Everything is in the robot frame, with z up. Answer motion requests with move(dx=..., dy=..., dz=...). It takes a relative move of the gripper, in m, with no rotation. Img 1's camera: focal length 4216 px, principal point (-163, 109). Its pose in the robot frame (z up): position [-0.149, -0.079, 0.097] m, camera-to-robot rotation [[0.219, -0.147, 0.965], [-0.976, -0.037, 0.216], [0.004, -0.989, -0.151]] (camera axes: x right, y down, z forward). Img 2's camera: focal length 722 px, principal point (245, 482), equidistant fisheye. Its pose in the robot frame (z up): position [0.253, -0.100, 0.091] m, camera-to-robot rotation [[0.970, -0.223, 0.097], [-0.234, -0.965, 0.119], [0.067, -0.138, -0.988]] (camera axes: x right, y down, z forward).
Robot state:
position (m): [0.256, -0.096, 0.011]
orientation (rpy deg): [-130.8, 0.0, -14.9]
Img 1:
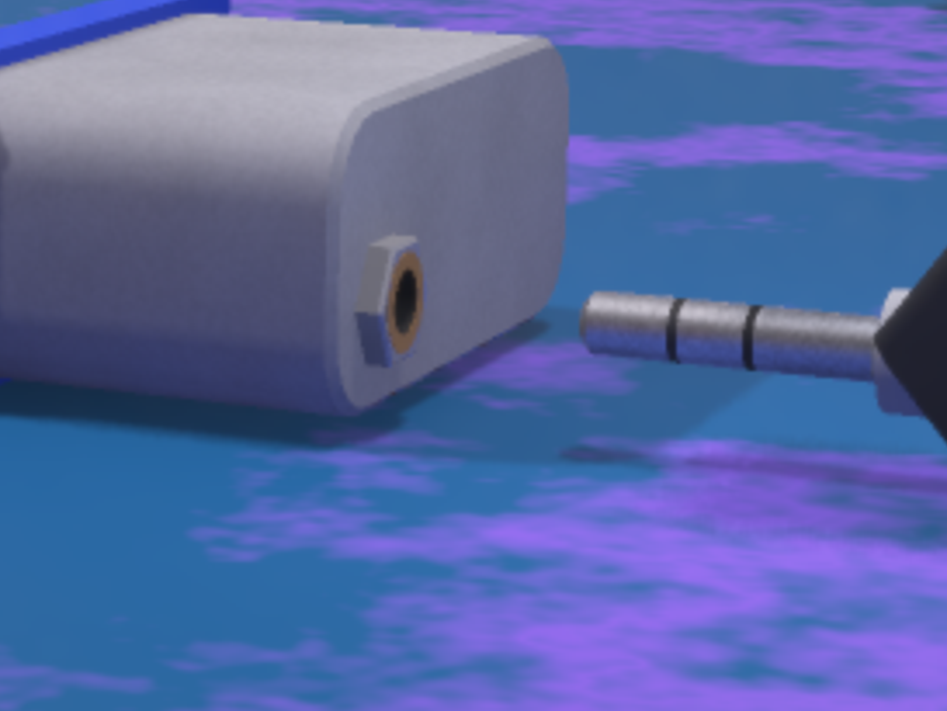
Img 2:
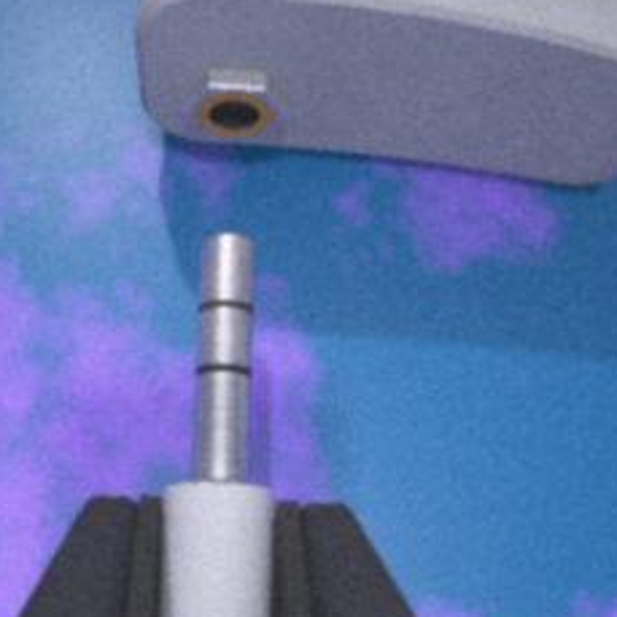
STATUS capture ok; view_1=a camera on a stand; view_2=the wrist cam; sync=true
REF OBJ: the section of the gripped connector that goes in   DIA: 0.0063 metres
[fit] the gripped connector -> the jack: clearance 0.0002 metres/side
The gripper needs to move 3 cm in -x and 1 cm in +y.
move(dx=-0.030, dy=0.010, dz=0.000)
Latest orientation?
[-130.8, 0.0, -14.9]
